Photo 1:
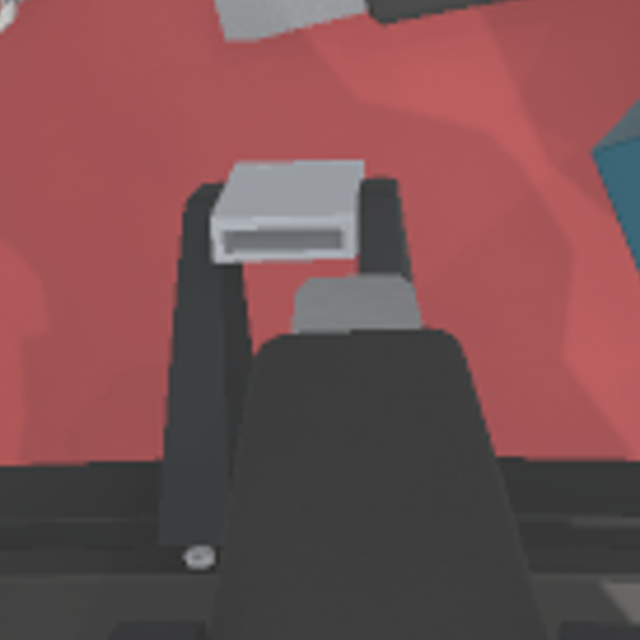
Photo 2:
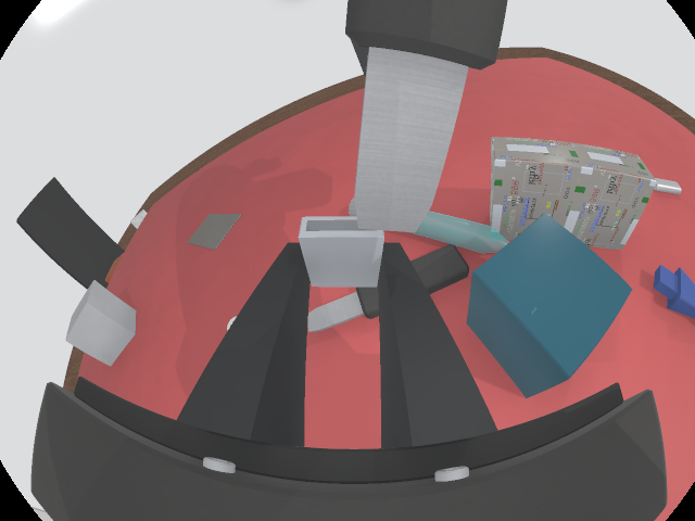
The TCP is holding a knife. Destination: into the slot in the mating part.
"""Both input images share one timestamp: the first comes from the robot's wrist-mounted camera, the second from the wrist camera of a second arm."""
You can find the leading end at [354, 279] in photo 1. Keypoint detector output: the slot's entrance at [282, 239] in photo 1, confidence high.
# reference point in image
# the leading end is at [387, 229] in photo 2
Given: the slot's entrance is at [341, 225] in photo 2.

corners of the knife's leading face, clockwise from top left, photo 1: [308, 278], [399, 274], [399, 281], [308, 285]
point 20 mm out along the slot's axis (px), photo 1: [264, 301]
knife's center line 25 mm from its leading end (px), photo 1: [357, 338]
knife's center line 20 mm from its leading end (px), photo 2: [404, 143]
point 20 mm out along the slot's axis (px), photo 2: [337, 154]
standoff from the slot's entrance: 3.9 mm
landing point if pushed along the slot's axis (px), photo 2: [385, 240]
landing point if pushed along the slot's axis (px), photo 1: [355, 268]
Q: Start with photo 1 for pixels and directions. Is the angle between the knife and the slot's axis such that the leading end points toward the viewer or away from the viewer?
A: away
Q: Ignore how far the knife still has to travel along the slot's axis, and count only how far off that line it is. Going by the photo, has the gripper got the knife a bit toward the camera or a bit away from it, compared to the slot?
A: A bit away from the camera, 2.2 mm.
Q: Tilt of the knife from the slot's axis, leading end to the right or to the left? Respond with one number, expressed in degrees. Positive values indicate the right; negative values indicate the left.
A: -2
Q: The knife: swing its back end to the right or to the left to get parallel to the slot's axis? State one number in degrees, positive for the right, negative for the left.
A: -2
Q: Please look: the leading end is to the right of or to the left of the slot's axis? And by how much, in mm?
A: 11.2 mm right
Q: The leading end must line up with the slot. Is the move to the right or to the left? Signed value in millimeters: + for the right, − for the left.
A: -11.2
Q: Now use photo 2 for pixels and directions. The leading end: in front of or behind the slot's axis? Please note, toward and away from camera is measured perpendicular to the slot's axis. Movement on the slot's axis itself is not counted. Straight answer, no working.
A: in front
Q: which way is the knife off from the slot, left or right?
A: right
